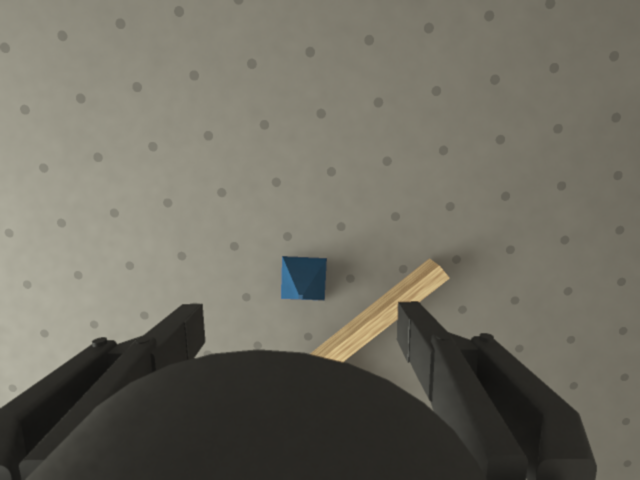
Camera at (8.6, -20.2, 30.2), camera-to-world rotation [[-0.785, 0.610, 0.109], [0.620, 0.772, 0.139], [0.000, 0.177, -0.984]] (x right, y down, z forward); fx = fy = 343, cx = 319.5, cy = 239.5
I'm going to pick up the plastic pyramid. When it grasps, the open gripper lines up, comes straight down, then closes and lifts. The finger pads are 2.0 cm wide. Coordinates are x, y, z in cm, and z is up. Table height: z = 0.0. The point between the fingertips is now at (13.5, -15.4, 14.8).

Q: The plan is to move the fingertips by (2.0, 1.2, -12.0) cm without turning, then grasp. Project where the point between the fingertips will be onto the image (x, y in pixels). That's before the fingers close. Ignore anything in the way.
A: (299, 287)

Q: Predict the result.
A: It's held firmly, and lifts cleanly.

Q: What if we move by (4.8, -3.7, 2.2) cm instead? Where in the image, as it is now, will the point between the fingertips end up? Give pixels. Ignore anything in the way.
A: (150, 345)

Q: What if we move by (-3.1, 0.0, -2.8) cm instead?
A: (347, 268)
